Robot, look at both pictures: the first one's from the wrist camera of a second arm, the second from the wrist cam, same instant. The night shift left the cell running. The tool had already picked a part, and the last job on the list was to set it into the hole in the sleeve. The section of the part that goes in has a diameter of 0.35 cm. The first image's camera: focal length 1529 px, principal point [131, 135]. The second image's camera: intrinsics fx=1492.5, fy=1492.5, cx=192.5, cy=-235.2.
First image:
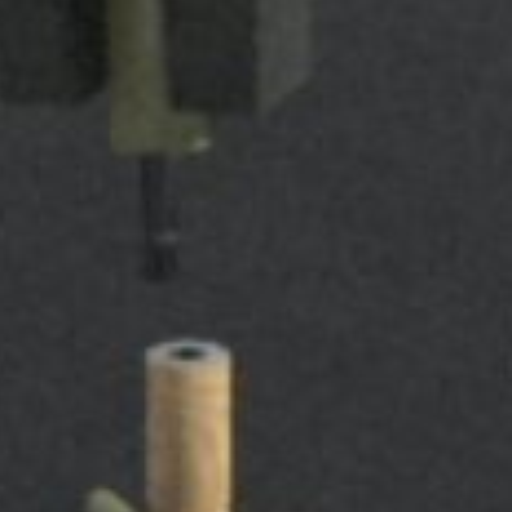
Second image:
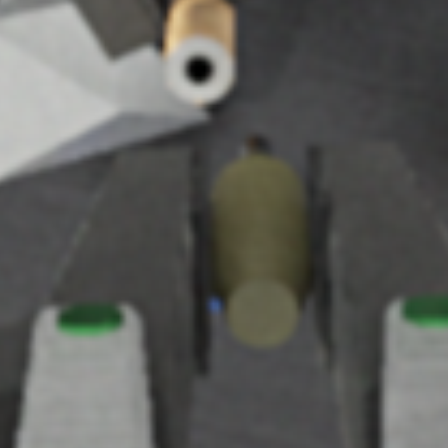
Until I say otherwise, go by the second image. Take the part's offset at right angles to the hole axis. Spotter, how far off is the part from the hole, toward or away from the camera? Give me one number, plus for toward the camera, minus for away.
-7.6 mm
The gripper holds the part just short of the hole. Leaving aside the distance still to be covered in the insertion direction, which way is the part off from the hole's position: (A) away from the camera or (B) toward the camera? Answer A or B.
A
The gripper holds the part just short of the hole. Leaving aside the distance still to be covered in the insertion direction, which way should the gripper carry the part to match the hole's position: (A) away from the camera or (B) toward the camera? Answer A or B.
B
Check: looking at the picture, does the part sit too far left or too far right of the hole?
Too far right
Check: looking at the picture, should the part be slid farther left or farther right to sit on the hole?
Farther left
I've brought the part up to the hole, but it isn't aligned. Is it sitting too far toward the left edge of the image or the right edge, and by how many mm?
The right edge, 6.9 mm
